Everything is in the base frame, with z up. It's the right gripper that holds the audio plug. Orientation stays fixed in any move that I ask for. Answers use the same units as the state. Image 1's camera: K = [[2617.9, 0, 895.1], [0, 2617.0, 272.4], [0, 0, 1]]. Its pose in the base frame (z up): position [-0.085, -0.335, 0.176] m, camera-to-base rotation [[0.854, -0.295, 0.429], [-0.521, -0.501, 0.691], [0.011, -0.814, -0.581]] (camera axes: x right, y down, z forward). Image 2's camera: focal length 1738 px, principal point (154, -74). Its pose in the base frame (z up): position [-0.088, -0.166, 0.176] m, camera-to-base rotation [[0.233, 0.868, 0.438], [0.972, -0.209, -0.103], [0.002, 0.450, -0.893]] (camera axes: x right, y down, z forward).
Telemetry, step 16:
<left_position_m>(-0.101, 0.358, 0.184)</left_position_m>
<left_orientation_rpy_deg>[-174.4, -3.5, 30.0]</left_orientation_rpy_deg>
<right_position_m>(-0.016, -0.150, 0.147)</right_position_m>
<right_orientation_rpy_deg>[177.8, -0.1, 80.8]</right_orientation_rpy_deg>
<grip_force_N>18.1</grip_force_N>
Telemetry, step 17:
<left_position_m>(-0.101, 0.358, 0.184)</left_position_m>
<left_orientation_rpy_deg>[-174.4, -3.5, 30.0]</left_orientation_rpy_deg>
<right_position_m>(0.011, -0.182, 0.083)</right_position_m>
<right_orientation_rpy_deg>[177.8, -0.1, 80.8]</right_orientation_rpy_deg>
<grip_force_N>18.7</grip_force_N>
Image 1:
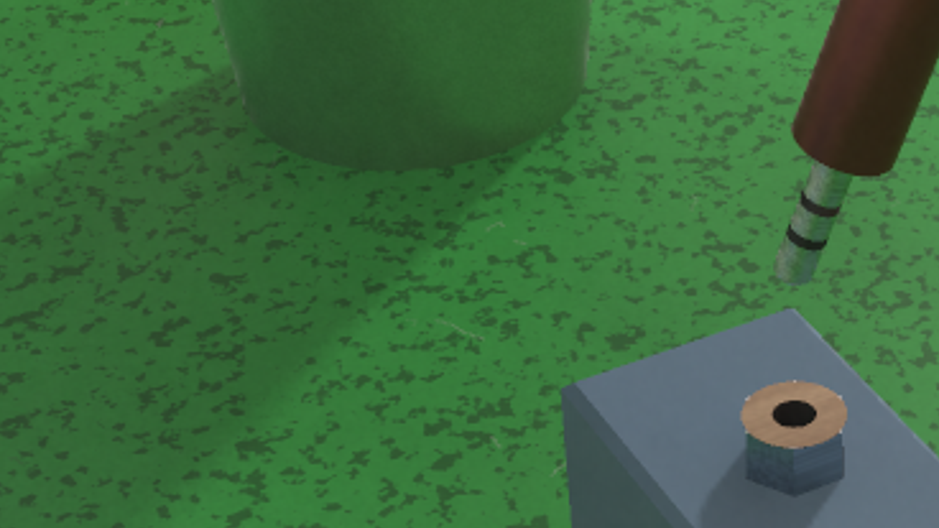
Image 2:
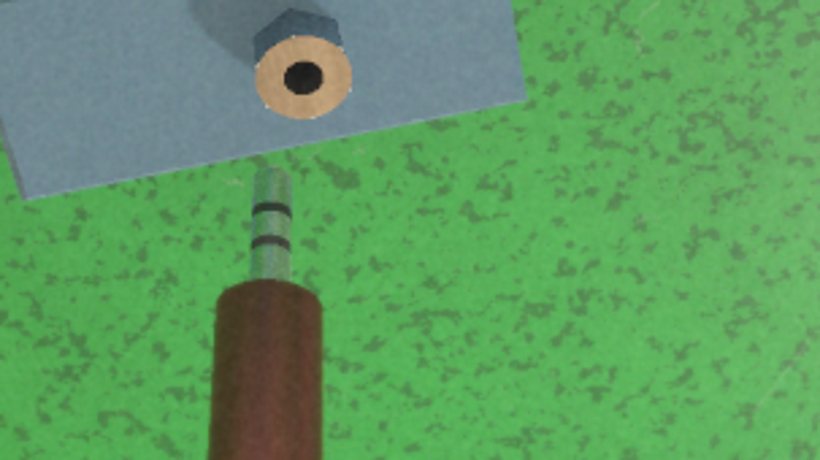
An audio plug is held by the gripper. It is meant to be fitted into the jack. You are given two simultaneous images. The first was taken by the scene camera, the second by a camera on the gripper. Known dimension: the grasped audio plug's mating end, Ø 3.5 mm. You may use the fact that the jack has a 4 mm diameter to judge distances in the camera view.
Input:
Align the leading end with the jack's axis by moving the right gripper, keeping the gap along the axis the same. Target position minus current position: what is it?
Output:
(0.002, 0.004, 0.000)

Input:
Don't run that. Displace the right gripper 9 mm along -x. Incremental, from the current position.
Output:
(-0.009, 0.000, 0.000)
